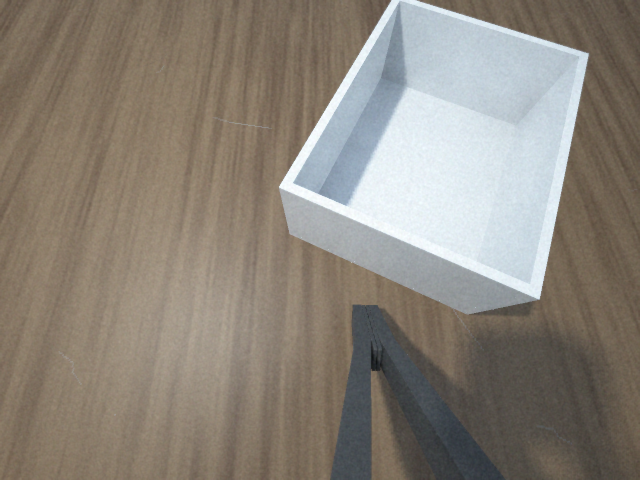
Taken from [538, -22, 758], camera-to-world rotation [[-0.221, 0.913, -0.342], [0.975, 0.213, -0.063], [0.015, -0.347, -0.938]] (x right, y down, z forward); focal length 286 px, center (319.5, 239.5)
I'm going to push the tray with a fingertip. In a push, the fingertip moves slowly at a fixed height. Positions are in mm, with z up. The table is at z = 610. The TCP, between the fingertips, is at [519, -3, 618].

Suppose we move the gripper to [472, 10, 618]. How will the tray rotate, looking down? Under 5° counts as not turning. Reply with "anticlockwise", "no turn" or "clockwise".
no turn
